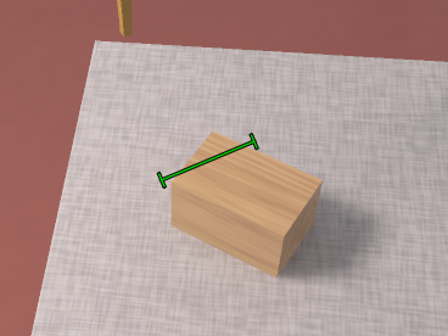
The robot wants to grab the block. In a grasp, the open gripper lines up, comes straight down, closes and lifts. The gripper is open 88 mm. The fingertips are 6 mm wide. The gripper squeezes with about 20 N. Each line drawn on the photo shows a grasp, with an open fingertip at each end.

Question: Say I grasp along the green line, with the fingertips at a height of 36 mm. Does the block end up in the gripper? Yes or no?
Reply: No
